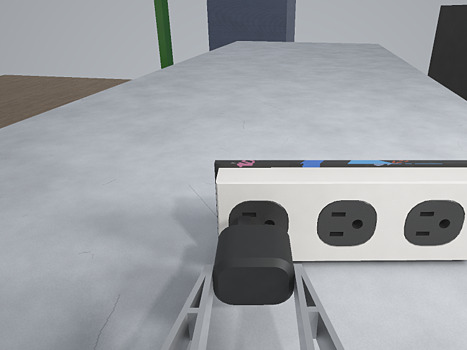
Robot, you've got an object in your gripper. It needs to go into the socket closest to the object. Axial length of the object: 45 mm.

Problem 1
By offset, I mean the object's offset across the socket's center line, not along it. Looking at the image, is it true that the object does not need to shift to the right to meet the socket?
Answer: No
